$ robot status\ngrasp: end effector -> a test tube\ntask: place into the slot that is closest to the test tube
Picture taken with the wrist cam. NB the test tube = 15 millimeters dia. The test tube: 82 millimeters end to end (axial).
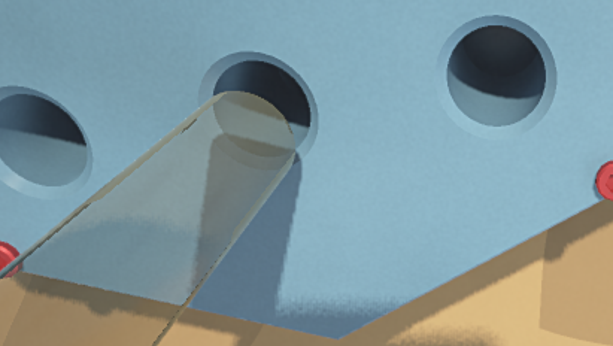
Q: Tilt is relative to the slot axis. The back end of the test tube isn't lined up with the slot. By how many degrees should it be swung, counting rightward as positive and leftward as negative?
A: +2°

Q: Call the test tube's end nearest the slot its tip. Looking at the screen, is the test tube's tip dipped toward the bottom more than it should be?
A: No

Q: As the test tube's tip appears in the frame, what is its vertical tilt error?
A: Tip tilted up

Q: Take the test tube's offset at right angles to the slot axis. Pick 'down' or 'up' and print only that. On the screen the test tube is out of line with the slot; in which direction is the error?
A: down
